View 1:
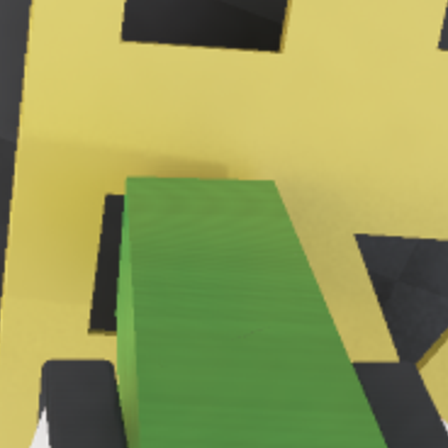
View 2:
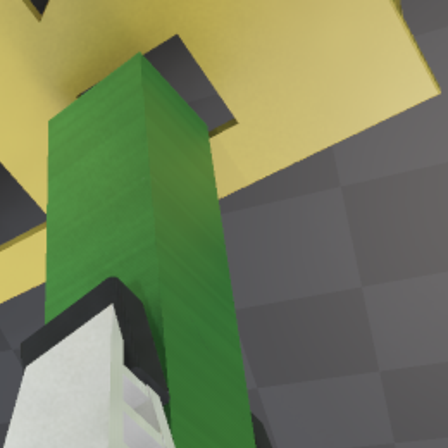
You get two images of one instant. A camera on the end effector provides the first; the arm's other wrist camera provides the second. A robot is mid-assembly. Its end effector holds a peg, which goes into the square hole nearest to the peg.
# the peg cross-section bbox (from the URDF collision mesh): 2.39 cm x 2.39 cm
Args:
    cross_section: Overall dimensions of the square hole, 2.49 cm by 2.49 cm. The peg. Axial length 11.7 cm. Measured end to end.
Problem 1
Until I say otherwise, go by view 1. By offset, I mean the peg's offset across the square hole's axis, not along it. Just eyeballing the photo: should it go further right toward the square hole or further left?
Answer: It should go further left.
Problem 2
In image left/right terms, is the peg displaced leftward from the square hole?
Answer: No
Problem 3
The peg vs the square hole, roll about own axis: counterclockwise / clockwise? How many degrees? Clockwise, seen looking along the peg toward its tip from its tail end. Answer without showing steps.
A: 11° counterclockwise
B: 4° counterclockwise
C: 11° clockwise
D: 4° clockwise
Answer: B
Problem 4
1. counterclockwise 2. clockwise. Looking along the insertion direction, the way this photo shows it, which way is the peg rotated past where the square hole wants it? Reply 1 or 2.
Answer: 1
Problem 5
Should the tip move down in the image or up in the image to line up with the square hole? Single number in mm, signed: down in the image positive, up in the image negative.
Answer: +4.9
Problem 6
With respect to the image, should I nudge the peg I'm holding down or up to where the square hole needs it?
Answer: down
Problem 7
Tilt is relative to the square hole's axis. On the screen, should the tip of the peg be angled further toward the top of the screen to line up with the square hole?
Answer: No
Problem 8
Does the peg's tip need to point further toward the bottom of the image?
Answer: Yes
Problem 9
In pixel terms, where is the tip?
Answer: (192, 248)
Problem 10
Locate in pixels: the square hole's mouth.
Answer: (167, 270)
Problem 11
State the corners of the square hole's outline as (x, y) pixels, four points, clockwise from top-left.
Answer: (105, 193), (252, 204), (227, 344), (87, 334)
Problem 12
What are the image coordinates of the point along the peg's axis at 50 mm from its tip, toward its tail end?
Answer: (214, 363)
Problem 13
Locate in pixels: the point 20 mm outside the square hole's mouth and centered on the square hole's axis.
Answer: (188, 302)
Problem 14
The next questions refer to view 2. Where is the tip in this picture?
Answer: (127, 123)
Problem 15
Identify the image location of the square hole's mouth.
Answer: (156, 109)
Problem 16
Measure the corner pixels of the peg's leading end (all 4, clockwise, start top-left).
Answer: (48, 120), (139, 51), (207, 125), (116, 185)
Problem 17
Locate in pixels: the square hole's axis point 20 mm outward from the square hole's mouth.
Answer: (149, 165)
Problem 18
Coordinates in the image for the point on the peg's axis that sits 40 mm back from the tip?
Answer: (135, 250)
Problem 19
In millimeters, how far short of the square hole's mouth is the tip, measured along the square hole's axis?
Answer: 4.1 mm
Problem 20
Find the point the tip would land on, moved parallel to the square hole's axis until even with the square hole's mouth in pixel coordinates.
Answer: (129, 112)
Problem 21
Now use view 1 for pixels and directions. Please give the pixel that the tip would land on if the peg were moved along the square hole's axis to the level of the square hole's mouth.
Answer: (188, 242)
